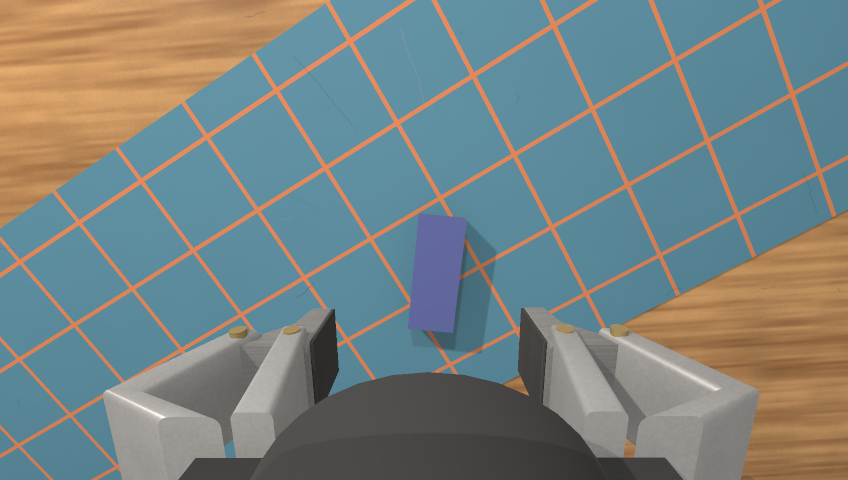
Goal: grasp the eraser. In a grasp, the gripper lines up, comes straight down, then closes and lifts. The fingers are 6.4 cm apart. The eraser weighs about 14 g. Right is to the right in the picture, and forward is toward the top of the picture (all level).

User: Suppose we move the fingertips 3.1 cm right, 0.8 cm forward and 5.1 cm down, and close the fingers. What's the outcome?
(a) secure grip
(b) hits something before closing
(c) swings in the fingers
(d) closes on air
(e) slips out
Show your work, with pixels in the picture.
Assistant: Open fingertips: (425, 274) and (555, 274)
Their height above the table: 1.5 cm
Way in: clear.
Between the pads: nothing. They close 0.2 cm short of it.
Answer: d

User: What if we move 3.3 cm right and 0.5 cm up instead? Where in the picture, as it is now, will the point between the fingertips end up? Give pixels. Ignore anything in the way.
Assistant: (525, 347)
